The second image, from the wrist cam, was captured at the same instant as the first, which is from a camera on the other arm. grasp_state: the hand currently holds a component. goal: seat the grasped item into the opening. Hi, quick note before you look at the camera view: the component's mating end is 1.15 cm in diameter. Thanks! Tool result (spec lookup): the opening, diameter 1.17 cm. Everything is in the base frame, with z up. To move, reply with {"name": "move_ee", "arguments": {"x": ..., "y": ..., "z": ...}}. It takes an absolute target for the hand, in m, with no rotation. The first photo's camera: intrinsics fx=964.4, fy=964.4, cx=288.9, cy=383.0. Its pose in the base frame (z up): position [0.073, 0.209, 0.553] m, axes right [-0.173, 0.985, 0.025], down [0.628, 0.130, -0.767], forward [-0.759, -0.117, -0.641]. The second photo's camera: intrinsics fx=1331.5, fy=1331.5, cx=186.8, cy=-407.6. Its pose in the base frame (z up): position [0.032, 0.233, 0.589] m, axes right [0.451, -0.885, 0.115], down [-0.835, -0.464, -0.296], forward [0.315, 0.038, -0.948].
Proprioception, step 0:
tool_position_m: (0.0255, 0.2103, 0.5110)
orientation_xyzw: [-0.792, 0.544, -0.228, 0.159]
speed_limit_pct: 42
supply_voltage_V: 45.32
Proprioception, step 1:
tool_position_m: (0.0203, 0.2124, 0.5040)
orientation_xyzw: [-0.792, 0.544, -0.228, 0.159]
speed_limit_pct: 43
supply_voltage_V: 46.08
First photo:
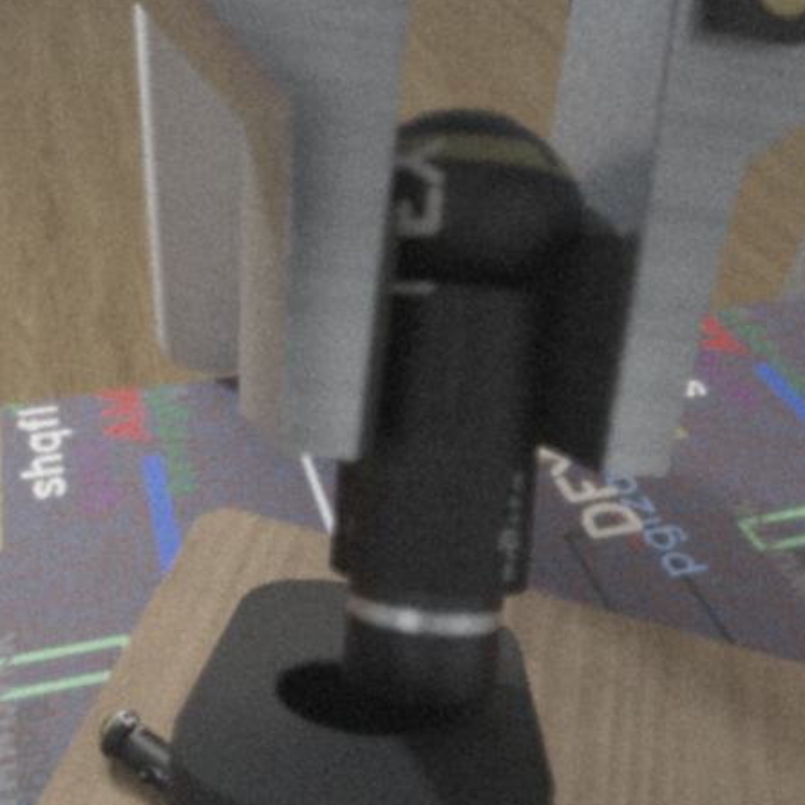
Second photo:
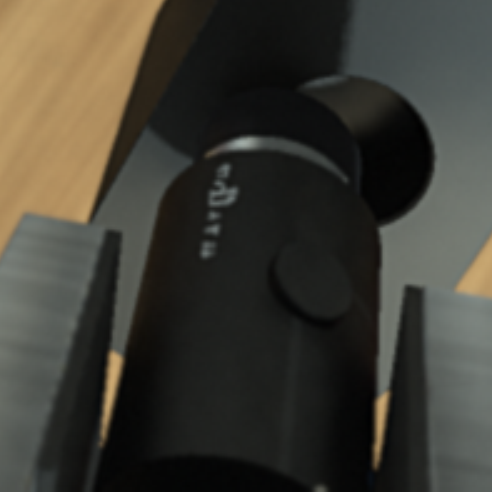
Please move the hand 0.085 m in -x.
{"name": "move_ee", "arguments": {"x": -0.0647, "y": 0.2124, "z": 0.5040}}
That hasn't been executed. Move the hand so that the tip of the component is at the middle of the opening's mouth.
{"name": "move_ee", "arguments": {"x": 0.0223, "y": 0.2080, "z": 0.5042}}
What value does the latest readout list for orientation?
[-0.792, 0.544, -0.228, 0.159]
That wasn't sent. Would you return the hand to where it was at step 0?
{"name": "move_ee", "arguments": {"x": 0.0255, "y": 0.2103, "z": 0.5110}}
